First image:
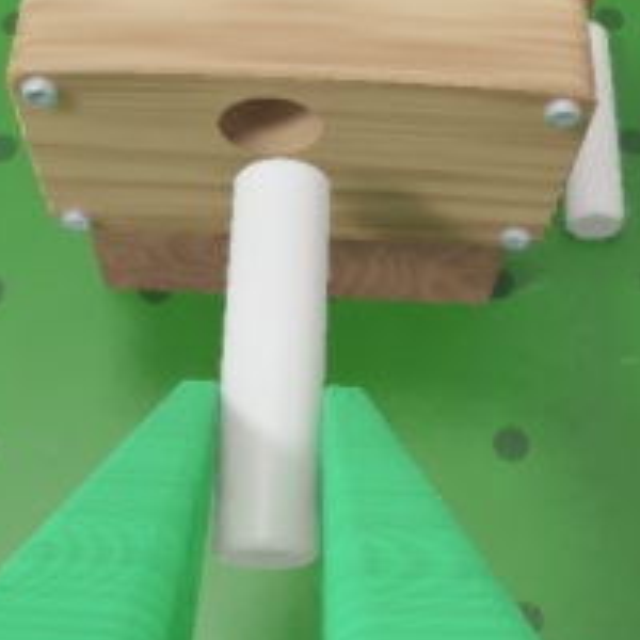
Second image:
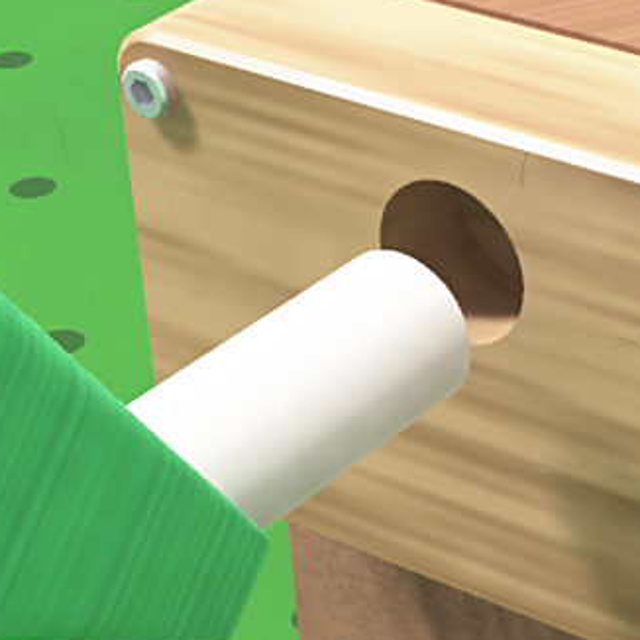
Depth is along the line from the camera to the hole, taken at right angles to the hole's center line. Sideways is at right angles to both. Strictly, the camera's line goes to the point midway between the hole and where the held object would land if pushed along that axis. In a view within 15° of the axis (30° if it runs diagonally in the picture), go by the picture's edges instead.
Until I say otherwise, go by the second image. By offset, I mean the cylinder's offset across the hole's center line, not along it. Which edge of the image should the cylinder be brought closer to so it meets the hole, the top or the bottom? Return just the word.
top

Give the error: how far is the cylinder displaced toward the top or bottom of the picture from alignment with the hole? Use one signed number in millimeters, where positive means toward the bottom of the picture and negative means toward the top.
+2 mm

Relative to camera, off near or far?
Near

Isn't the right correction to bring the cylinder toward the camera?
No

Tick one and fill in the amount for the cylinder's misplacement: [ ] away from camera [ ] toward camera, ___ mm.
Toward camera, 1 mm
